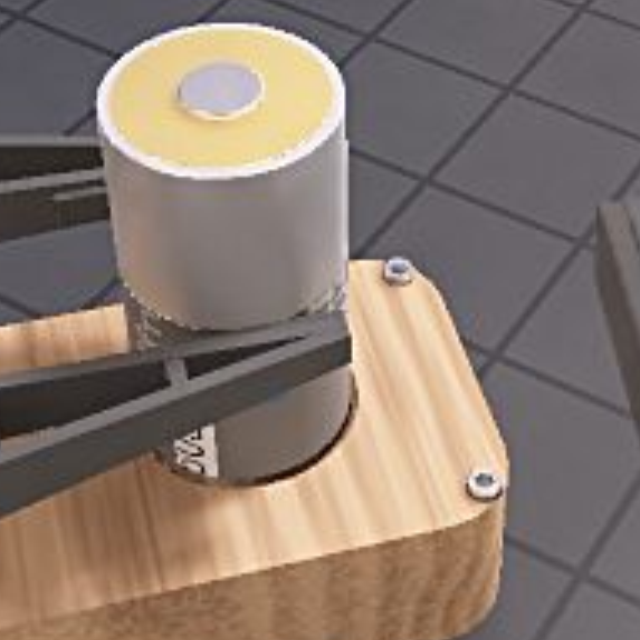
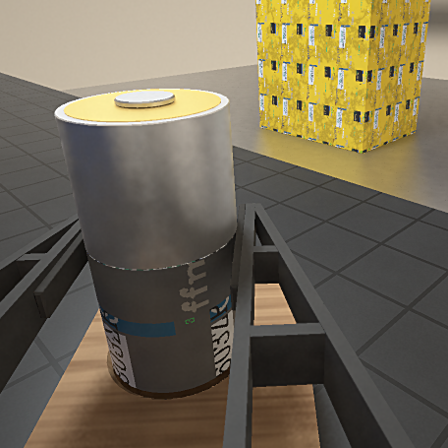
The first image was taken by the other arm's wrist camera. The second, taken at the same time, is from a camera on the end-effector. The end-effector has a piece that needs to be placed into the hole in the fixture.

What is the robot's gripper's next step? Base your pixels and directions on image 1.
It's lined up and straight, so push it straight in.

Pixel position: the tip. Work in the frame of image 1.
(244, 397)

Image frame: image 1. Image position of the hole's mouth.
(244, 399)

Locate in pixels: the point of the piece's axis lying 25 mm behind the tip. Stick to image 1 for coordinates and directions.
(236, 285)

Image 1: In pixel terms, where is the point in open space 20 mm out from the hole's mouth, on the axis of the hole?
(238, 310)

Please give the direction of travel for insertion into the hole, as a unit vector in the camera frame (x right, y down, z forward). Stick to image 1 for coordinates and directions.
[-0.03, 0.74, 0.67]

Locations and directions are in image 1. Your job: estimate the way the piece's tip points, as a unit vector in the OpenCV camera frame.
[-0.03, 0.74, 0.67]

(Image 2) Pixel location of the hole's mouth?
(180, 342)

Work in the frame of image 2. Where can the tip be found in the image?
(179, 341)

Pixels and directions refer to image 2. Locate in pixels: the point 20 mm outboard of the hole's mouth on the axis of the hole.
(171, 276)

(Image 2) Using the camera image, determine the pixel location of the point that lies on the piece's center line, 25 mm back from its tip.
(168, 258)

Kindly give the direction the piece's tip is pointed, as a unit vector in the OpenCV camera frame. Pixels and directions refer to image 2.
[0.01, 0.91, 0.42]

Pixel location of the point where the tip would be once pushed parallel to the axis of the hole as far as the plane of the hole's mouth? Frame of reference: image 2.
(180, 342)

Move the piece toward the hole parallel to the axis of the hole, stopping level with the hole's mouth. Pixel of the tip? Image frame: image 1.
(244, 398)
